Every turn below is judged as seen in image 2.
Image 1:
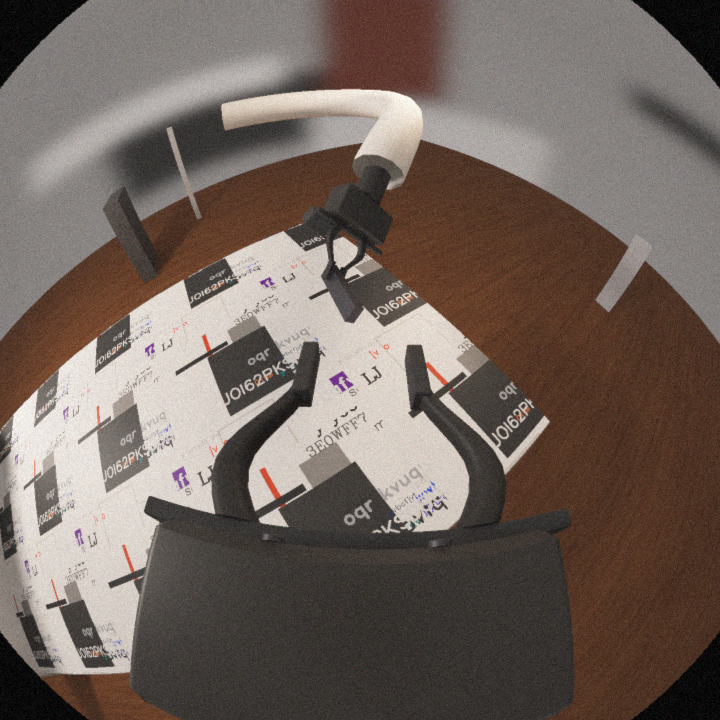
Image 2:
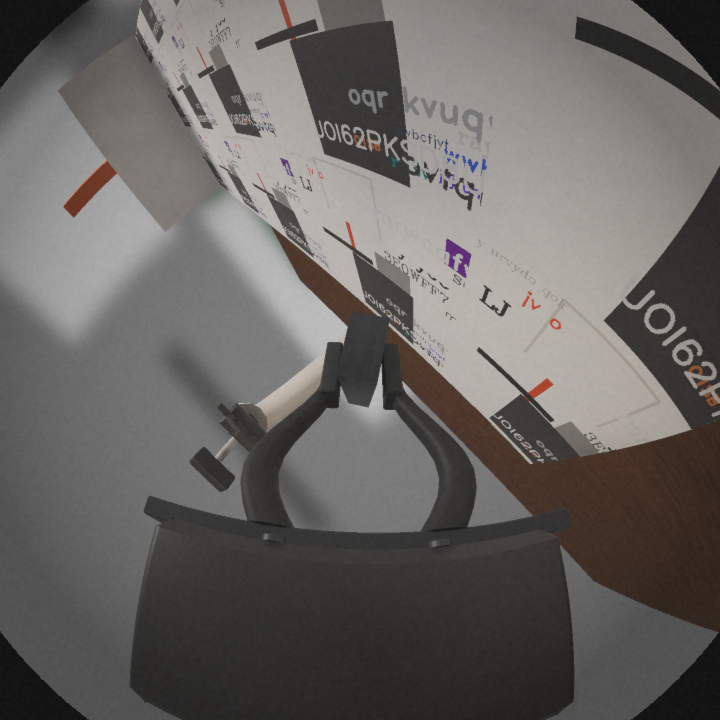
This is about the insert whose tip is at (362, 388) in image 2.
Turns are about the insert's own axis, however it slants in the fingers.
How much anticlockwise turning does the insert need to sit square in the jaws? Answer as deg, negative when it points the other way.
10
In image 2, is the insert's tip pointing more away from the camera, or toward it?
Away
